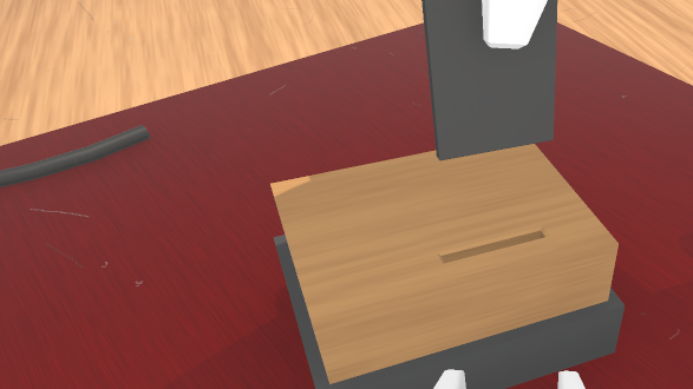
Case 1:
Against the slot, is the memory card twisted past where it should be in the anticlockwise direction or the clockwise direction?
clockwise

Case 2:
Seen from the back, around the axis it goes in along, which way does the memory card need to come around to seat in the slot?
Counterclockwise

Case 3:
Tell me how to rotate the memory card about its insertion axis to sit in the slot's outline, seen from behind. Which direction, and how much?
Counterclockwise, 2 degrees

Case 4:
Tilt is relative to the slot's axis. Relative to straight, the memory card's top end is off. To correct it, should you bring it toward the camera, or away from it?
toward

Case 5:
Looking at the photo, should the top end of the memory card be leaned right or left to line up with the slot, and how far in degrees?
Right, 2°
